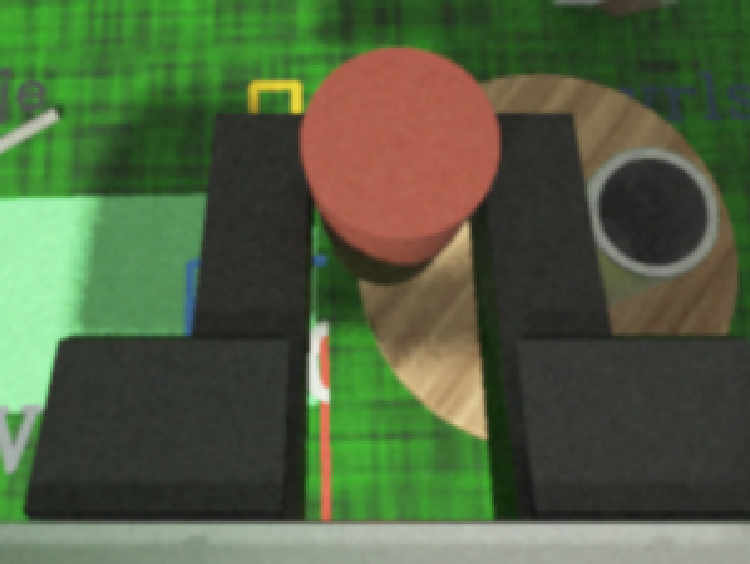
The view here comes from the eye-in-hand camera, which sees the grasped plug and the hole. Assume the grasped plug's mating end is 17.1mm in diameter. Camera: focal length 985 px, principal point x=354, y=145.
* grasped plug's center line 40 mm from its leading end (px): x=398, y=150
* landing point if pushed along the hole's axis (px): x=380, y=261
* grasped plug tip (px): x=385, y=230
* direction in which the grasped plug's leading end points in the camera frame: [0.00, 0.27, 0.96]

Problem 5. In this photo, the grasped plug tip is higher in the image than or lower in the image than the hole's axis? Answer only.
lower

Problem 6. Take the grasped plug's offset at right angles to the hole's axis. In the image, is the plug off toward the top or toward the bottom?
Bottom
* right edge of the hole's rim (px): x=708, y=211
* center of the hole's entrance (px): x=653, y=211
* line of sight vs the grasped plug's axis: 11°
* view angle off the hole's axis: 21°
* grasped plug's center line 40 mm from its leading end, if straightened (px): x=398, y=150
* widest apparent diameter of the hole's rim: 114 px
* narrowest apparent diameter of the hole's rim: 104 px
